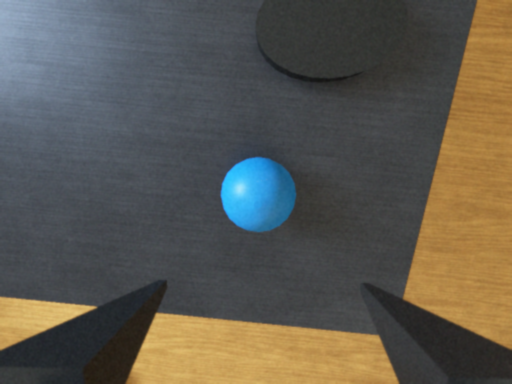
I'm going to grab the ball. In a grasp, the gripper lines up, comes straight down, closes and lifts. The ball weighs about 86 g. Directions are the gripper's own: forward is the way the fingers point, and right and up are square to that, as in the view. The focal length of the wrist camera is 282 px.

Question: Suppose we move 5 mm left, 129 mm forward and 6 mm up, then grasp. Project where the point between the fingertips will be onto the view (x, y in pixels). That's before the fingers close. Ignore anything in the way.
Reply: (257, 196)

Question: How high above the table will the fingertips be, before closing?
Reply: 38 mm

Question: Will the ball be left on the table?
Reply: No

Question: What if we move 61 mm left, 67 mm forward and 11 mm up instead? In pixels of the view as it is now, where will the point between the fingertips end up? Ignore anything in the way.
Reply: (168, 211)

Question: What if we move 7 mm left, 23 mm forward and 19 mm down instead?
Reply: (248, 293)
